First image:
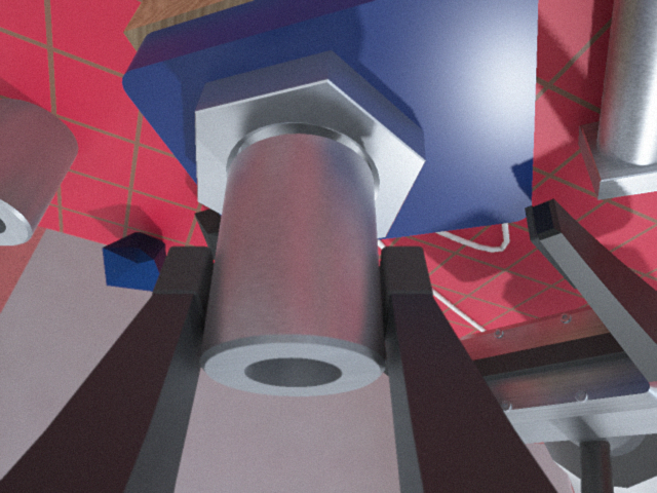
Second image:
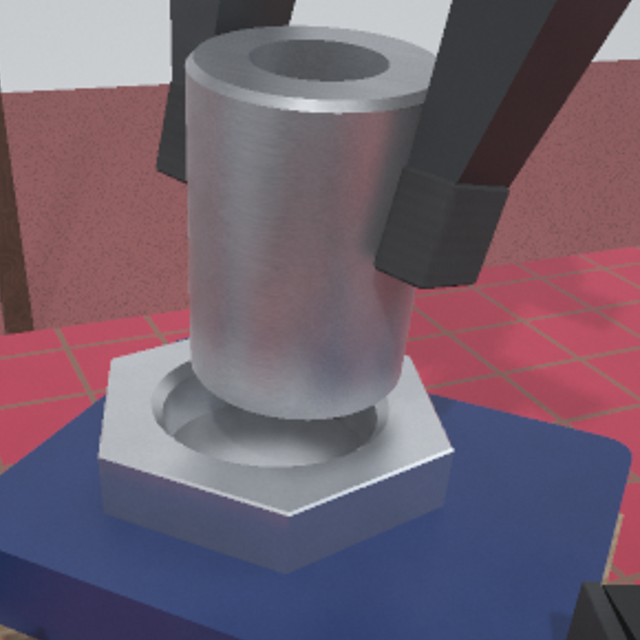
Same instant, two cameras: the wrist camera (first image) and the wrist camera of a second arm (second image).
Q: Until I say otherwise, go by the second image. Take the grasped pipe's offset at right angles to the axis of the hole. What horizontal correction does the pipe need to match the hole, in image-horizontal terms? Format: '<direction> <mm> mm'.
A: left 4 mm
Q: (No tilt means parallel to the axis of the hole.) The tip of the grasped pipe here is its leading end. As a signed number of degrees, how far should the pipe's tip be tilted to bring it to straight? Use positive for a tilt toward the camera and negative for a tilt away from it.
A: +6°
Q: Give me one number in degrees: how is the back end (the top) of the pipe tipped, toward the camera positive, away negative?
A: +6°
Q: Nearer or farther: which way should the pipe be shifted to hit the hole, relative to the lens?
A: Nearer
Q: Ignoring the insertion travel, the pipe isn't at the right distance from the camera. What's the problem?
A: It's too far from the camera.
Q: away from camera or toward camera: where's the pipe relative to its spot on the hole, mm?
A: away from camera, 4 mm
